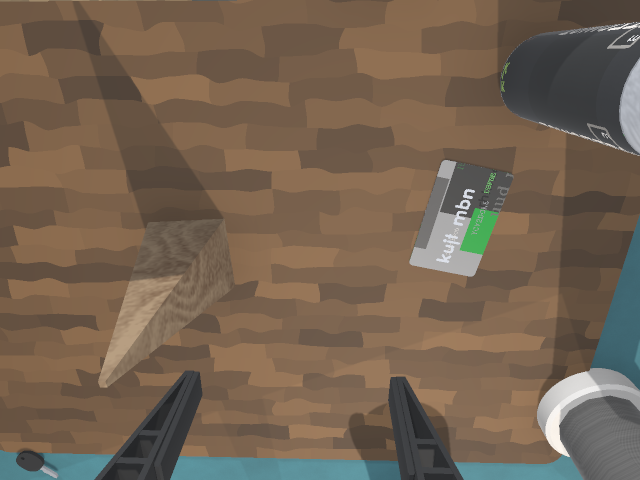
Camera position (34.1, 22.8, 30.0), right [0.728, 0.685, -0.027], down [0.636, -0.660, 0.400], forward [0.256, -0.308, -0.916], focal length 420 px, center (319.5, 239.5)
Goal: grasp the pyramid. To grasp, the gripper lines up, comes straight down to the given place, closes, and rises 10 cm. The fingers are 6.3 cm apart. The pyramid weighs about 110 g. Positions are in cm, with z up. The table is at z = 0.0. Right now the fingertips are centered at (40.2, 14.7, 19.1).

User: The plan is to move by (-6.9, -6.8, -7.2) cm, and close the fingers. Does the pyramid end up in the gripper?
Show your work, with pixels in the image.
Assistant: Open fingertips: (52, 280) and (177, 283)
Their height above the table: 11.8 cm
Way in: clear.
Between the pads: nothing. They close 3.0 cm to the side of it.
Answer: No

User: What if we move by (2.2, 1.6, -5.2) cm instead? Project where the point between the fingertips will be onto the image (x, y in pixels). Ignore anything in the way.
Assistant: (365, 310)

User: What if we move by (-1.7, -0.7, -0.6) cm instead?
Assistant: (245, 357)

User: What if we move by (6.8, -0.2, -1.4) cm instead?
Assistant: (417, 454)

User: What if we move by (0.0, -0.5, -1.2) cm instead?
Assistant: (288, 369)
